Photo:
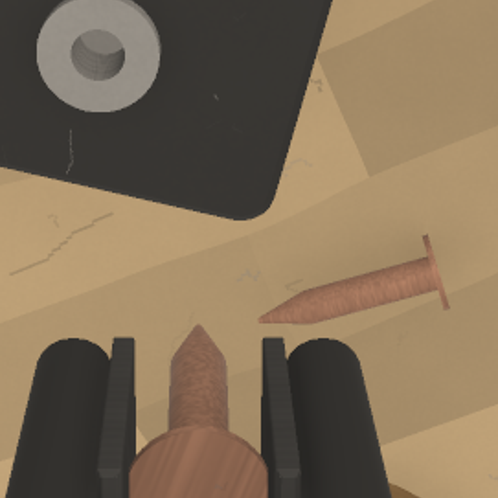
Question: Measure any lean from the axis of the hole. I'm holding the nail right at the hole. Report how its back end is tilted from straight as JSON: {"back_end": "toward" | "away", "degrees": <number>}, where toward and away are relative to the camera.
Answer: {"back_end": "toward", "degrees": 4}

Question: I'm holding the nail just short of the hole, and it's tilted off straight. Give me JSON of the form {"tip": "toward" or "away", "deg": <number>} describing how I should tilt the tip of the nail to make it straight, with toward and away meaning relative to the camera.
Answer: {"tip": "toward", "deg": 4}

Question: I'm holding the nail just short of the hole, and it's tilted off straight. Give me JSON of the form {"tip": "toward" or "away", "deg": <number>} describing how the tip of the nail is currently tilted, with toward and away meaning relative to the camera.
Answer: {"tip": "away", "deg": 4}

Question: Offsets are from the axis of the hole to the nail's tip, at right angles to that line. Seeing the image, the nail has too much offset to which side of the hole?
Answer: The right

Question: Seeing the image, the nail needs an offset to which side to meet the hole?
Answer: The left

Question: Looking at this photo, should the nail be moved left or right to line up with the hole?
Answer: It should be moved left.

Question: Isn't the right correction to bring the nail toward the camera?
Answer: Yes

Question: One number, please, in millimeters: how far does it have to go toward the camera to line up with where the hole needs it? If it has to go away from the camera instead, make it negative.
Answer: +15.3 mm
